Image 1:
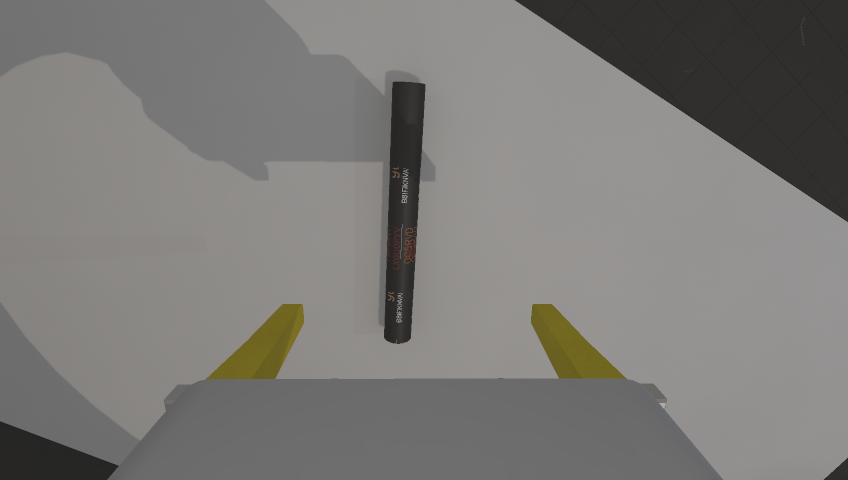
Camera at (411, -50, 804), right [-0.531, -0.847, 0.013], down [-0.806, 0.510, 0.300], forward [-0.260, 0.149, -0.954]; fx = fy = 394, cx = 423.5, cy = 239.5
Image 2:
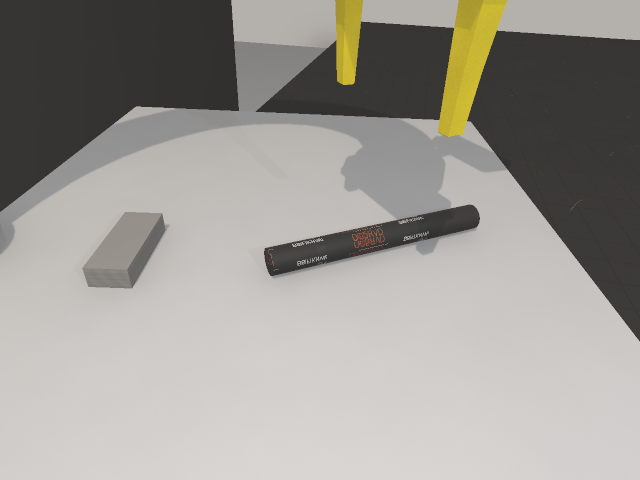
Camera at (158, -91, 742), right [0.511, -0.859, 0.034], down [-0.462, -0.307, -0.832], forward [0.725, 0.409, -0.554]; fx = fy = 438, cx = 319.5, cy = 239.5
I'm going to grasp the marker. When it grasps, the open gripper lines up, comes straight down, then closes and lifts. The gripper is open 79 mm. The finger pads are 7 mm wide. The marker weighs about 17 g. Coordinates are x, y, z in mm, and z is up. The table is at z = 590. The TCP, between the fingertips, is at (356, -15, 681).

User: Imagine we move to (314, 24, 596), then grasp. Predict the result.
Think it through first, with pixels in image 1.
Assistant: Open fingertips: (334, 329) and (466, 329)
Their height above the table: 6 mm
Way in: clear.
The fingers overlap it by 10 mm from their tips.
Width at the pads: 15 mm
Once gripped, the pads press on it head-on.
Weight: about 17 g
Center of mass: (402, 221), 68 mm horizontally from the middle of where it's gripped
The pads can hold that.
Answer: It's held firmly, and lifts cleanly.

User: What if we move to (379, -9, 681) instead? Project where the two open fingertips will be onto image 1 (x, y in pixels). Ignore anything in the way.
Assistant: (246, 269) and (483, 270)

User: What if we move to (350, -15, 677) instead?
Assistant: (316, 318) and (535, 318)

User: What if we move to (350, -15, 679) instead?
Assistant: (316, 322) and (537, 322)

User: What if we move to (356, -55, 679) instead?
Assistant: (402, 250) and (635, 251)
